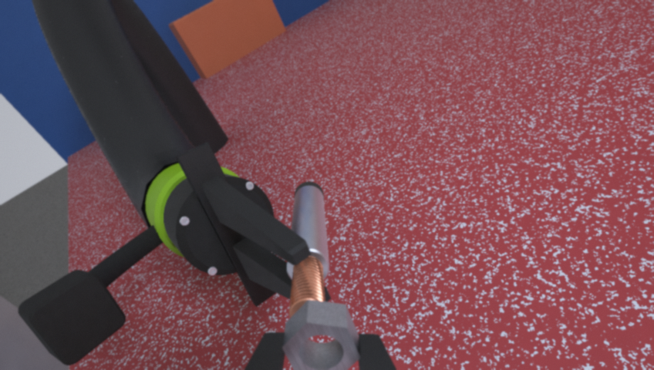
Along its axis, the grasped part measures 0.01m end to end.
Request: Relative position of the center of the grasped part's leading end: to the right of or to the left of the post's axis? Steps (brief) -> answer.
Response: Leading end at (321, 327), post at (307, 314)
Gap along the axis ≈ 7.4 mm
Pushed straight on, it lands at (321, 311)
Its miss has a component of 13.9 px to the right
Scale that way ≈ 3.1 px/mm
Offset = 13.9 / 3.1 = 4.5 mm
Final answer: right
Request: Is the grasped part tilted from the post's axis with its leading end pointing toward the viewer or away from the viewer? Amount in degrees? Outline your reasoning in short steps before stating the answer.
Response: If it were straight, the grasped part would be seen about 40° from end-on
It's seen about 41° from end-on
Its rear end leans 41 - 40 = 1° away from the viewer, so its leading end points toward the viewer
Final answer: toward, 1 degree
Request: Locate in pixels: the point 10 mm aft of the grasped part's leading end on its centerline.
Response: (321, 352)
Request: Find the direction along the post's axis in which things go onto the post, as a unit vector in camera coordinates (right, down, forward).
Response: [-0.04, -0.33, 0.94]
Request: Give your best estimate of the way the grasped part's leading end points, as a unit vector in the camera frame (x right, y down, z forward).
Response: [0.00, -0.35, 0.94]
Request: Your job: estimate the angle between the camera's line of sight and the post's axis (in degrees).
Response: 38 degrees
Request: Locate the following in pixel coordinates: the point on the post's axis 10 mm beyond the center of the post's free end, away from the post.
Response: (307, 336)
